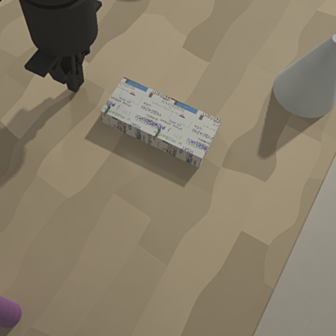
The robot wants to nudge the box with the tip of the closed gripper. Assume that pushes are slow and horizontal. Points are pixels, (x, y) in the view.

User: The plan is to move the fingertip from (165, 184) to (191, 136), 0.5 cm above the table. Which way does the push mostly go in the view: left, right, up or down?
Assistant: up

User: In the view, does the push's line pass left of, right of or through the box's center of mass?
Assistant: Right of it

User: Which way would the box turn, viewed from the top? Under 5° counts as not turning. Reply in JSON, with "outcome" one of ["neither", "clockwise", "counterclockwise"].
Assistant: {"outcome": "counterclockwise"}
